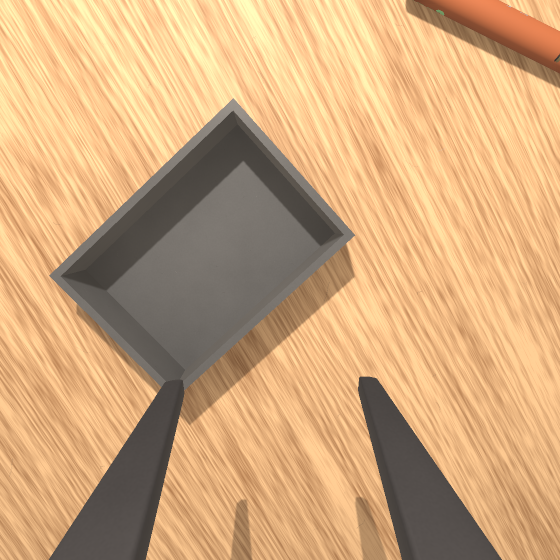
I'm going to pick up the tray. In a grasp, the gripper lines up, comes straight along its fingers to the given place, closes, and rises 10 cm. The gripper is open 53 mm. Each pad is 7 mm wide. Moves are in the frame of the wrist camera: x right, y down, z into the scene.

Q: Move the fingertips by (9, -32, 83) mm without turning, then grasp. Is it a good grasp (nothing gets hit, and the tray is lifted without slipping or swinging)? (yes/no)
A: no

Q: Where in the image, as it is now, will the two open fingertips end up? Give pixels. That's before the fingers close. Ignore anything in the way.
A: (238, 280) and (346, 278)
